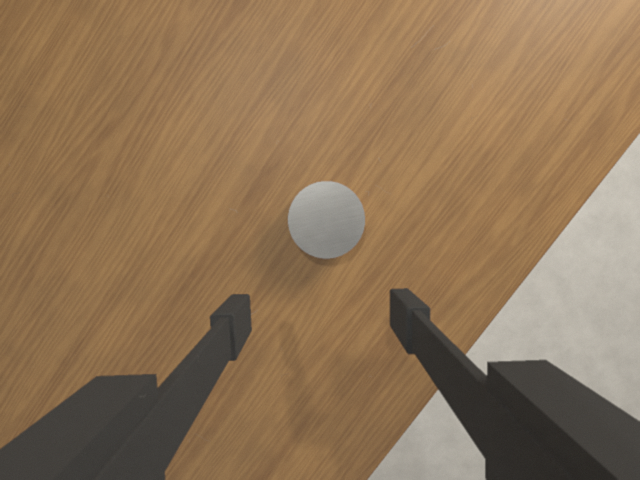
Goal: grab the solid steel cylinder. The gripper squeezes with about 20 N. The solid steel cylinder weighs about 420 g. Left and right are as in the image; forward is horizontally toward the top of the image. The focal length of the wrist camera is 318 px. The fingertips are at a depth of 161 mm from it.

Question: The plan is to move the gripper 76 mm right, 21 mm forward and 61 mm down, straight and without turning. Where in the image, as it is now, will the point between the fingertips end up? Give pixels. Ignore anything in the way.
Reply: [428, 253]

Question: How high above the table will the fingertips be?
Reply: 39 mm

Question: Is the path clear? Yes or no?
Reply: Yes
